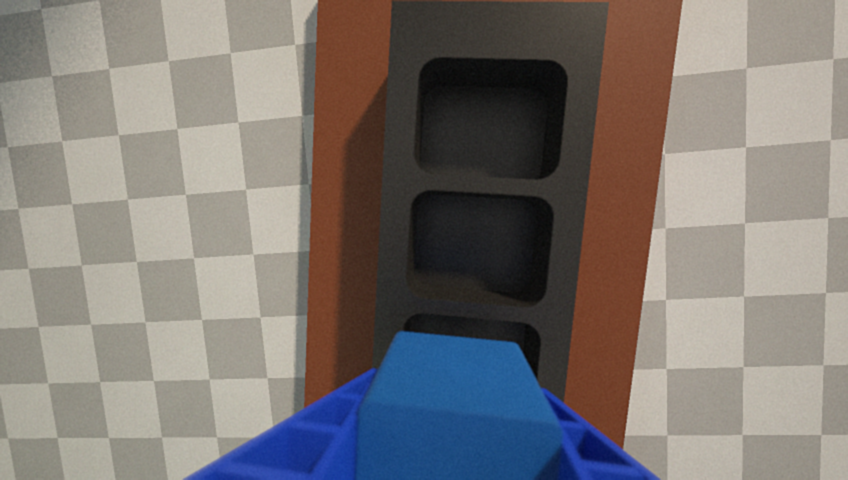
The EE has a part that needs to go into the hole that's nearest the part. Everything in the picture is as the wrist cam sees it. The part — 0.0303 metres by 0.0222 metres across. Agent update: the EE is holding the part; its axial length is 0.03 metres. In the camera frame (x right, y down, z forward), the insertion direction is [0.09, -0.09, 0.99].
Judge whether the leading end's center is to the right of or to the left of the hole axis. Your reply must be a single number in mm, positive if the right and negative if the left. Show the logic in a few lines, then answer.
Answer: Leading end at (453, 380), hole at (467, 369)
Gap along the axis ≈ 10.6 mm
Pushed straight in, it lands at (453, 361)
Its miss has a component of 14.3 px to the left
Scale that way ≈ 3.62 px/mm
Offset = 14.3 / 3.62 = 4.0 mm
Answer: -4.0
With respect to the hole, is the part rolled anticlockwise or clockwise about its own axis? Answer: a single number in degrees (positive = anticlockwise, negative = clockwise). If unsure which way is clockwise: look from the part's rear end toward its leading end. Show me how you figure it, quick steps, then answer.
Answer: Across its leading end, its midline runs from (392, 373) to (516, 387)
Matched to the hole, that would run from (392, 373) to (516, 387)
So it's rolled about 0°
Answer: 0
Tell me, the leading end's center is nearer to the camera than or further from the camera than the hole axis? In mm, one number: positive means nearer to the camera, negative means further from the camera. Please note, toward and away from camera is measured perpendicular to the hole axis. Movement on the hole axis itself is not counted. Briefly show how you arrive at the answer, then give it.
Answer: Leading end at (453, 380), hole at (467, 369)
Gap along the axis ≈ 10.6 mm
Pushed straight in, it lands at (453, 361)
Its miss has a component of 8.4 px nearer to the camera
Scale that way ≈ 3.47 px/mm
Offset = 8.4 / 3.47 = 2.4 mm
Answer: 2.4
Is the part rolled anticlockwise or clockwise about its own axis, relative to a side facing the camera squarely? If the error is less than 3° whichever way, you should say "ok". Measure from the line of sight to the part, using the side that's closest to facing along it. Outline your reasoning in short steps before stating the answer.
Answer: Across its leading end, its midline runs from (392, 373) to (516, 387)
Square to the camera, that would run from (392, 378) to (516, 382)
So it's rolled about 5° clockwise
Answer: clockwise
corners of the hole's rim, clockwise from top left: (403, 311), (543, 324), (532, 428), (397, 412)
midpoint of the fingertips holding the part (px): (453, 412)
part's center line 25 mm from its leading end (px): (453, 454)
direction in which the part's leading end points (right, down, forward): [0.09, -0.09, 0.99]
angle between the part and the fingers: 1°
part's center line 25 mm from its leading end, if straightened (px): (453, 454)
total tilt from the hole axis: 0°
